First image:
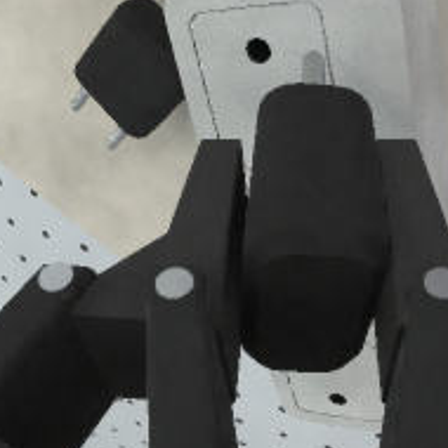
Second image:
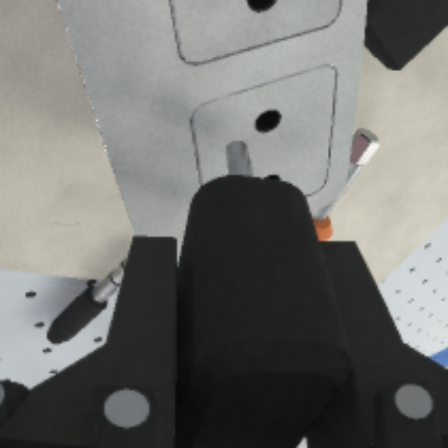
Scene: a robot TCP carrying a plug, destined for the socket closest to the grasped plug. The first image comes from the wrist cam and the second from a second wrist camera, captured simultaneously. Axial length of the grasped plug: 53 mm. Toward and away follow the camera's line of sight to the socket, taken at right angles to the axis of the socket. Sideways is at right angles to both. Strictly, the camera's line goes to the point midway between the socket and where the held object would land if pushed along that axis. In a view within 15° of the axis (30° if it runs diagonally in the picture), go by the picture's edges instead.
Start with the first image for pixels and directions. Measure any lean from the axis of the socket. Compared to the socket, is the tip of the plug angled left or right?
Left.
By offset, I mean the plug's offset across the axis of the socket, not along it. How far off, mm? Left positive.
-7.5 mm
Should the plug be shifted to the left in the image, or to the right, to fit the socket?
It should be shifted to the left.
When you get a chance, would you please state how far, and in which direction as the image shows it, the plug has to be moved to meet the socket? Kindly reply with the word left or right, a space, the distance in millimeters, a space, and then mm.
left 7.5 mm
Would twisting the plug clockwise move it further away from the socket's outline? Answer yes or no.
Yes
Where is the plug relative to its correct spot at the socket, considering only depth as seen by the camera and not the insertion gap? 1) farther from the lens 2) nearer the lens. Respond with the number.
2
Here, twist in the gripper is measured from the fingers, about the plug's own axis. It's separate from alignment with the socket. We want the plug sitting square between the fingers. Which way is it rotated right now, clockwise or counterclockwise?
Right now it's rotated clockwise, by 6°.
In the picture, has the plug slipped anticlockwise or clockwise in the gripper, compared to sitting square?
clockwise
